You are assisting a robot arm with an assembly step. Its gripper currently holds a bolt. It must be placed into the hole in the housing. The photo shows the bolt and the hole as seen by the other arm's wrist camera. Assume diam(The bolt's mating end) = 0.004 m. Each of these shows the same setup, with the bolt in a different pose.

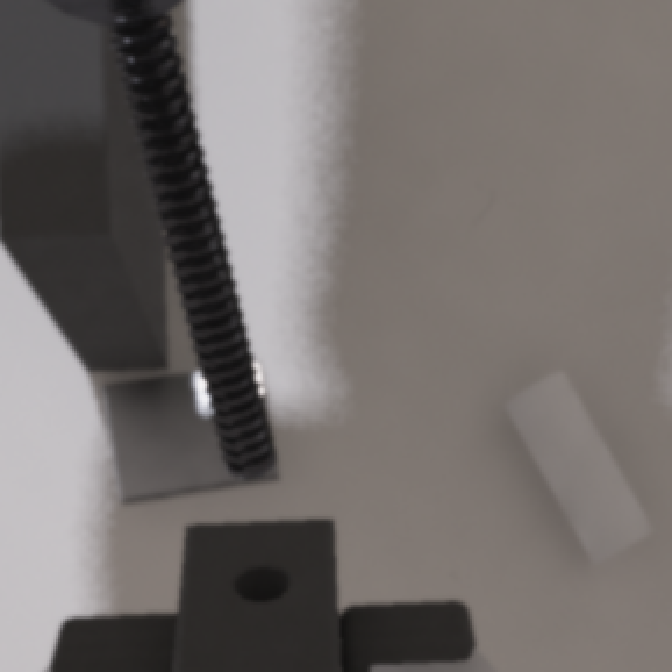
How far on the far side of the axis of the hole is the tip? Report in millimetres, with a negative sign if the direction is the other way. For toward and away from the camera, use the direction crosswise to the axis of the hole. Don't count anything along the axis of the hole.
-1.5

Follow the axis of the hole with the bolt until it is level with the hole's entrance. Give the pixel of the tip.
(263, 594)

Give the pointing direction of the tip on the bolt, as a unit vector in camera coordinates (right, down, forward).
[0.16, 0.74, 0.66]

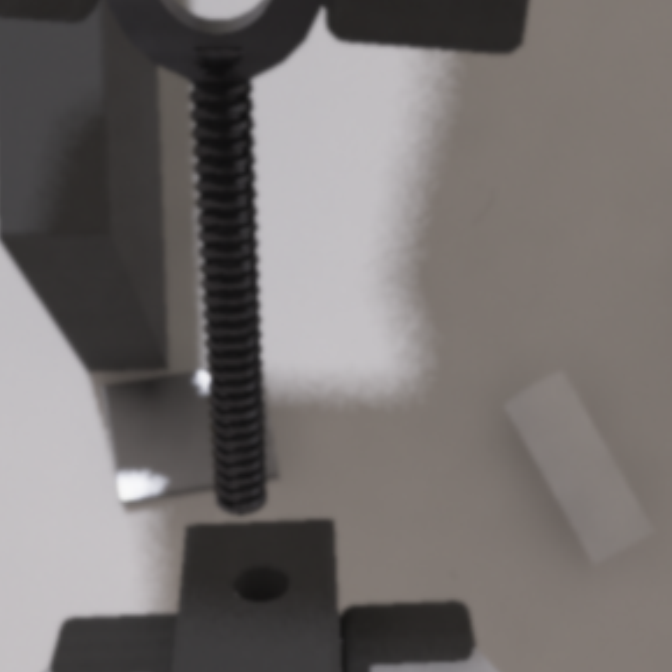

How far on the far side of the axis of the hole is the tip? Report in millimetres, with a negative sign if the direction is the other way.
-0.4

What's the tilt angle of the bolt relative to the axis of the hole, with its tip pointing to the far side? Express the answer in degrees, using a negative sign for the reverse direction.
1

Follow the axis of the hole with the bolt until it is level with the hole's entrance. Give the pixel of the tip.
(249, 587)

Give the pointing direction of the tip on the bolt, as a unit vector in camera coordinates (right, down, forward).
[-0.02, 0.74, 0.67]

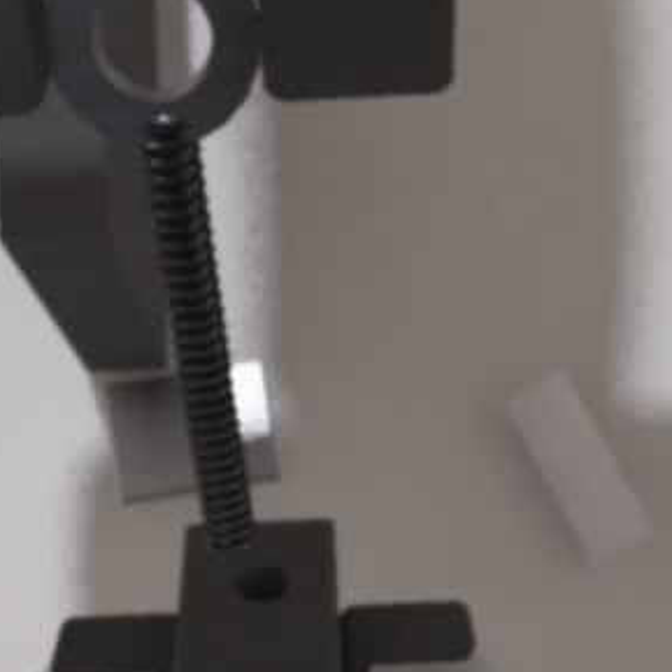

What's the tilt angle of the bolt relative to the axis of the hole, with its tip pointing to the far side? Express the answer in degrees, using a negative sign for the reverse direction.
-1

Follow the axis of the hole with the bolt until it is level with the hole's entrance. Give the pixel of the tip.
(236, 584)

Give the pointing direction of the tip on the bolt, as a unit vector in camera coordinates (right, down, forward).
[0.07, 0.75, 0.65]

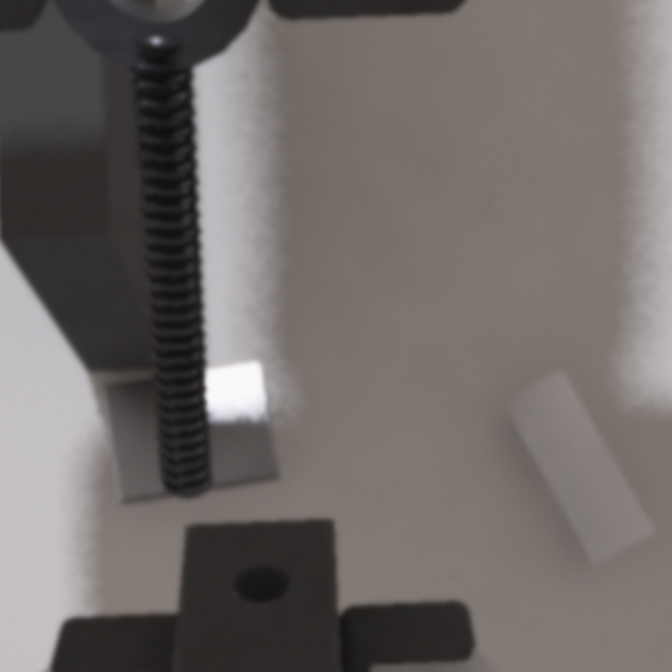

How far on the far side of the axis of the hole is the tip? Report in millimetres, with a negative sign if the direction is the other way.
1.9

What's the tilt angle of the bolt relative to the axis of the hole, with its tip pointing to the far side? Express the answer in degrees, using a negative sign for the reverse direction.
2

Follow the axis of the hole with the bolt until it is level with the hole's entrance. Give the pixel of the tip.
(197, 574)

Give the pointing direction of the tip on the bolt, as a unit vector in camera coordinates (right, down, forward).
[-0.03, 0.73, 0.68]
